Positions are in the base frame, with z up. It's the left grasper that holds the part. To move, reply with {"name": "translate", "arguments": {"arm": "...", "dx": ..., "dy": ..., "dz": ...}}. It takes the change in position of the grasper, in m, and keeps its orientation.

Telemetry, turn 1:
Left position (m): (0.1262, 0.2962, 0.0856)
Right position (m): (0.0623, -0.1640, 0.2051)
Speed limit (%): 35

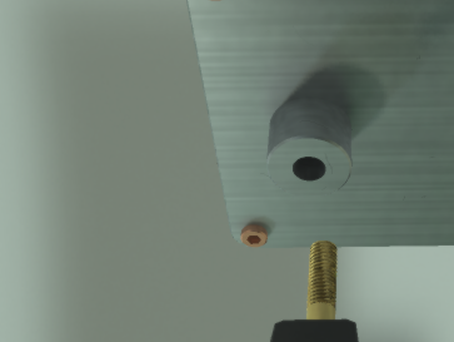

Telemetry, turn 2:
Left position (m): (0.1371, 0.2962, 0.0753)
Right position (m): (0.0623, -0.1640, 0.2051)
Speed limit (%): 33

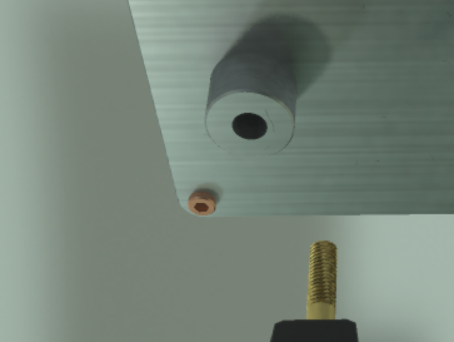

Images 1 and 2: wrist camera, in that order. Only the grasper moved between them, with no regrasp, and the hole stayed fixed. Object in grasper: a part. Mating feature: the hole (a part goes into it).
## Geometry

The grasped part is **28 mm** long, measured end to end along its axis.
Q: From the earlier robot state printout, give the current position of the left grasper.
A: (0.1371, 0.2962, 0.0753)
